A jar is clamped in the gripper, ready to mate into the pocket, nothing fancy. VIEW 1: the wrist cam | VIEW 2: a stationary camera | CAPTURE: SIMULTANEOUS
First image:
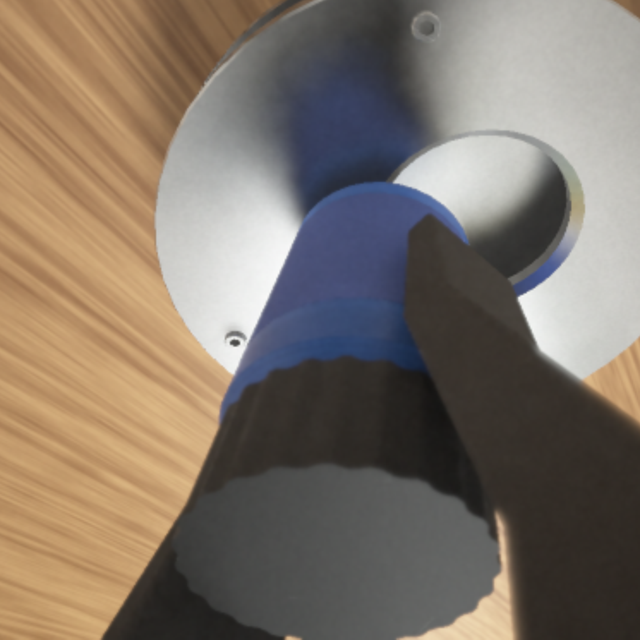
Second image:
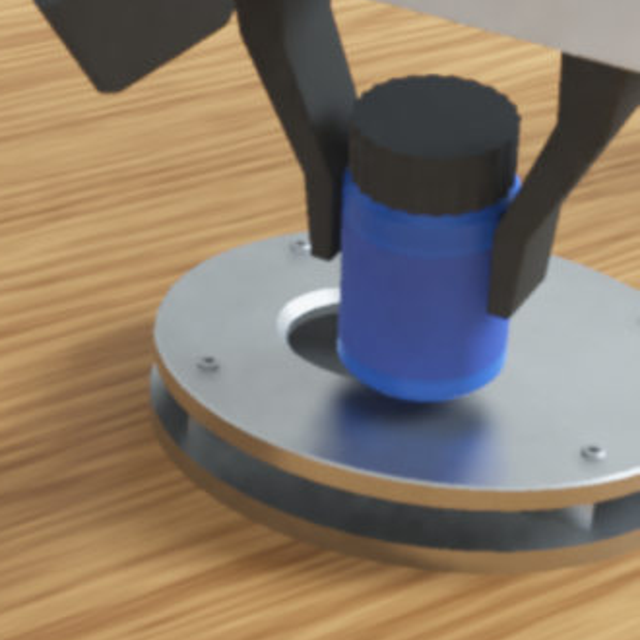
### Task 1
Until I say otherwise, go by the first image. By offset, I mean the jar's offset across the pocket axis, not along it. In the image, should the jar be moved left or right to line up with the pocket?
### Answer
Right
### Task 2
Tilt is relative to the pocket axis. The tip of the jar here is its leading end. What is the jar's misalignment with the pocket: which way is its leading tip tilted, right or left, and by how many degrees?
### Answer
Right, 6.2 degrees
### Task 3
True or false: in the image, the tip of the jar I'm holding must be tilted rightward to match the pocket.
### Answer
False
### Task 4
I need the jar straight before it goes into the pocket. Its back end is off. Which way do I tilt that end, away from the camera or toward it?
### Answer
Away from the camera.
